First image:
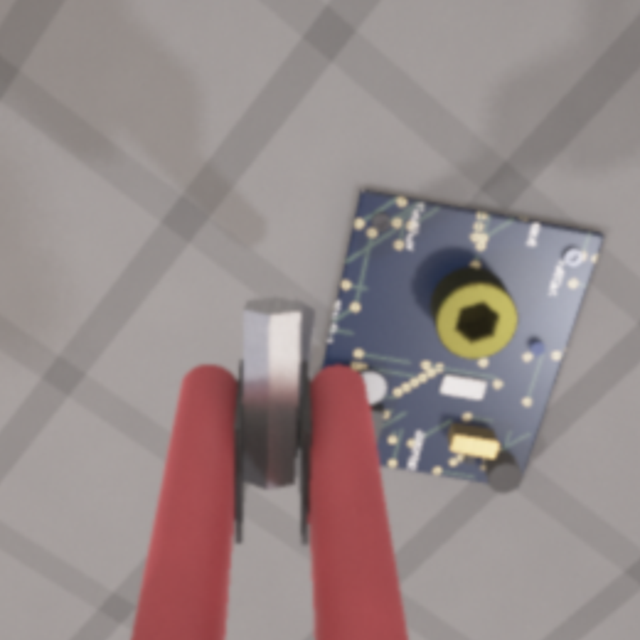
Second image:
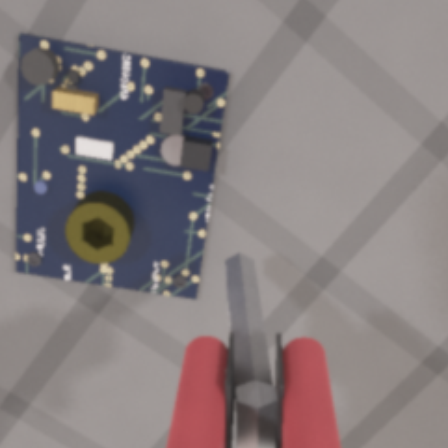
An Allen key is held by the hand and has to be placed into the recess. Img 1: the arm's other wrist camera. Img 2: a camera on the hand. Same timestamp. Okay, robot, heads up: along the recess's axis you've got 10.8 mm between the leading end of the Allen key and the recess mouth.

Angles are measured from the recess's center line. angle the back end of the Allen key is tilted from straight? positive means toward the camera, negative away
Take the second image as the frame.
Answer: -3°

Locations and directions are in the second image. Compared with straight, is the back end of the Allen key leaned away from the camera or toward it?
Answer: Away from the camera

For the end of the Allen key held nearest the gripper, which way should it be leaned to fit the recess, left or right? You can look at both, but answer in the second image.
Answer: left

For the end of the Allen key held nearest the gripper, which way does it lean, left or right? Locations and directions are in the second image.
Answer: right

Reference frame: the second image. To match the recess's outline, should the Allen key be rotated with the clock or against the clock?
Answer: with
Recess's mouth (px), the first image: [477, 322]
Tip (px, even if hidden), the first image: [296, 318]
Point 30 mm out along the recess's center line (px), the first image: [503, 385]
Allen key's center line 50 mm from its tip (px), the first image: [276, 421]
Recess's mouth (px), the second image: [97, 234]
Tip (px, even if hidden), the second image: [239, 266]
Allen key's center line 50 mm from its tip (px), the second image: [252, 381]
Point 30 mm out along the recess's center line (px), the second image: [74, 281]
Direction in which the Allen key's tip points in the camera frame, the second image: [-0.07, -0.56, 0.83]
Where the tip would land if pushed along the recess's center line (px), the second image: [239, 250]
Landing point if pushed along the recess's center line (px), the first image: [297, 299]

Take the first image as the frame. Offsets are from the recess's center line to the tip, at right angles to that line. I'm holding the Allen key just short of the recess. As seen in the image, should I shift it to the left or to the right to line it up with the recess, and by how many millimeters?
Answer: To the right, 35.3 mm

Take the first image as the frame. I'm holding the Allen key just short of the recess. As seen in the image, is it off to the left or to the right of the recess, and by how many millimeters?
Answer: To the left, 35.3 mm
